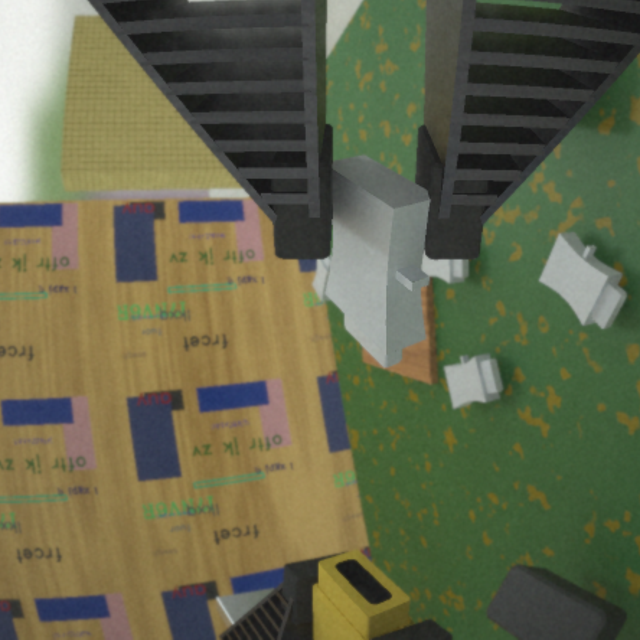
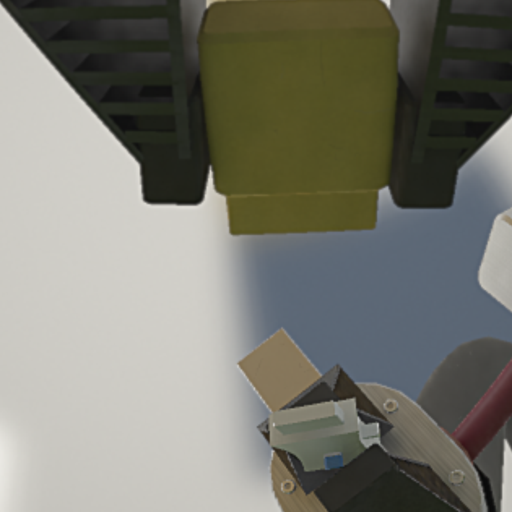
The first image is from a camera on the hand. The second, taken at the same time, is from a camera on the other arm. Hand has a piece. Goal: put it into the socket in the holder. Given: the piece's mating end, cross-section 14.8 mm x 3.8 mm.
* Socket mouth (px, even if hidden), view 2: [301, 210]
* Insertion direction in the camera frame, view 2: [-0.05, -0.84, -0.55]
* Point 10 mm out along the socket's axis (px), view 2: [302, 257]
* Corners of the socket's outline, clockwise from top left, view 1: [332, 564], [353, 557], [395, 597], [372, 606]
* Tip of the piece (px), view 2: [303, 413]
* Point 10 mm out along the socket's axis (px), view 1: [363, 548]
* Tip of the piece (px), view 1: [371, 343]
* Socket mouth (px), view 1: [362, 580]
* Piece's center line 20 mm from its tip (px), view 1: [375, 249]
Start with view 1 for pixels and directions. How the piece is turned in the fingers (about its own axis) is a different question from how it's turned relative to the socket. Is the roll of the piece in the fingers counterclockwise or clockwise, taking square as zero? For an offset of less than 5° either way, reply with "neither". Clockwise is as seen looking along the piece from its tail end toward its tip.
Counterclockwise
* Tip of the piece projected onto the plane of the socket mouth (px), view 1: [362, 580]
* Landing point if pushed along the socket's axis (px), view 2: [300, 210]
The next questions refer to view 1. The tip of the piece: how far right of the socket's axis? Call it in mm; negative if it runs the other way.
0
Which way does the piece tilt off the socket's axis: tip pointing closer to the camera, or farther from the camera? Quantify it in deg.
22° farther
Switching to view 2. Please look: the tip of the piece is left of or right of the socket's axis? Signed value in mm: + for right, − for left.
0
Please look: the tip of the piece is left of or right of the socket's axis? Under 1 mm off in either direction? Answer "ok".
ok
